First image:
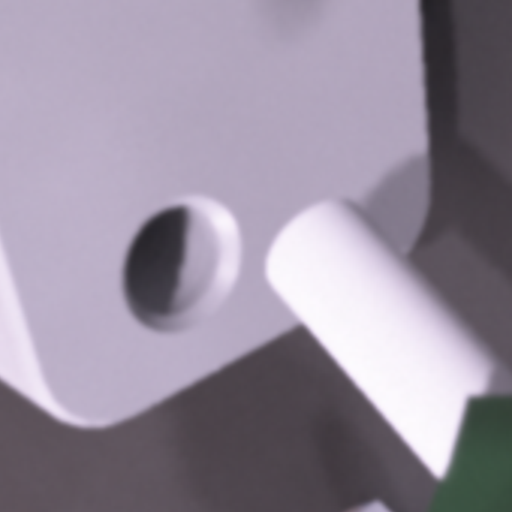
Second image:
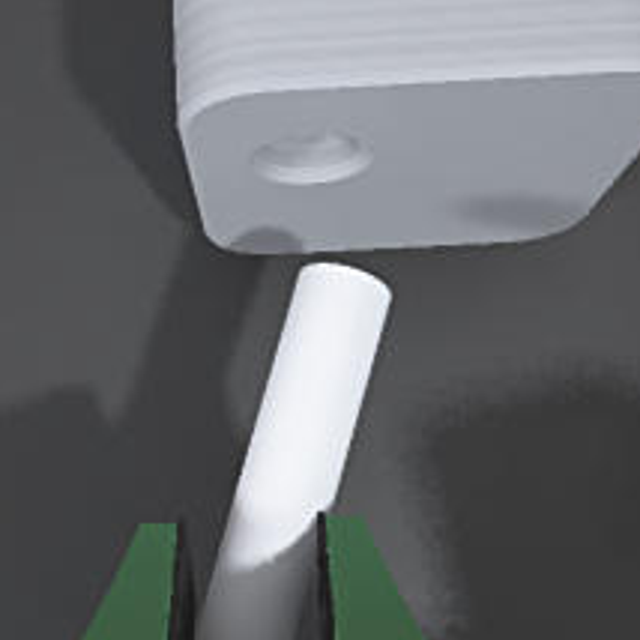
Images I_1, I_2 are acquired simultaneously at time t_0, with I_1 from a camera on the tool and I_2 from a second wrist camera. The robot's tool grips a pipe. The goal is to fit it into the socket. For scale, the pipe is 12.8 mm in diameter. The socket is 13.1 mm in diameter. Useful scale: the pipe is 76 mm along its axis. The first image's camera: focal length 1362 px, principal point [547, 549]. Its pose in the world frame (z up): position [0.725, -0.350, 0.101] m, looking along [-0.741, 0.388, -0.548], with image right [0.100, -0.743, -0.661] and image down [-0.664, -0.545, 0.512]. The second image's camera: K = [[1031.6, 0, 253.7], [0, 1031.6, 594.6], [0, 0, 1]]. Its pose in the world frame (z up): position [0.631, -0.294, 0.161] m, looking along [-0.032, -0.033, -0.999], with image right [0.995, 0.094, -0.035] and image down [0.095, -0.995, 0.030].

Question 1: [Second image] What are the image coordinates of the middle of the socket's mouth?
[310, 160]

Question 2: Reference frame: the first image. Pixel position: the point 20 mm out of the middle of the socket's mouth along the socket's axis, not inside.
[300, 332]

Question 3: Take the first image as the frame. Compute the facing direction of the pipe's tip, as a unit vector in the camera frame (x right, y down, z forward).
[-0.63, -0.71, 0.31]

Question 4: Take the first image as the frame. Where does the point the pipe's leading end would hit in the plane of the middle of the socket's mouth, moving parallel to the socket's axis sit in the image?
[235, 204]

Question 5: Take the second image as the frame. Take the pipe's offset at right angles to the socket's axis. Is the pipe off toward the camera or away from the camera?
away from the camera

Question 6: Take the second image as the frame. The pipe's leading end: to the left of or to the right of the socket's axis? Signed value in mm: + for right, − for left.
3.8

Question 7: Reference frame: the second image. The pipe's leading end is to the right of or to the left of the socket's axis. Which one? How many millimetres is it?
3.8 mm right

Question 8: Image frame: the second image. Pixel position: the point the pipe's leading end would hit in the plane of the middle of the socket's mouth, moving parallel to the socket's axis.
[340, 182]

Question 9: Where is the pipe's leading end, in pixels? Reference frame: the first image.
[317, 246]

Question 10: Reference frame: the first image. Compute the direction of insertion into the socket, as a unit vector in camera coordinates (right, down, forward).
[-0.75, -0.45, 0.48]

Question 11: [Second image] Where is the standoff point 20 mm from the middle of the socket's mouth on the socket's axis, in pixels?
[316, 317]

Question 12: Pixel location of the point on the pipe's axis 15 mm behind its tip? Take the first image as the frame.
[398, 338]

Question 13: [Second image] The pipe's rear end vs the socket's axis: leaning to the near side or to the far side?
near side

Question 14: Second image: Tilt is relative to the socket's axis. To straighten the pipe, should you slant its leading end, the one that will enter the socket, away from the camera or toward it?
toward

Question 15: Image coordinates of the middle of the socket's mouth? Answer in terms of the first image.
[183, 266]

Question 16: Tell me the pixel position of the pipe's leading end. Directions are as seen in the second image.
[344, 286]

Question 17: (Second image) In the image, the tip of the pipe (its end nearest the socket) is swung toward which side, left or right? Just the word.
right
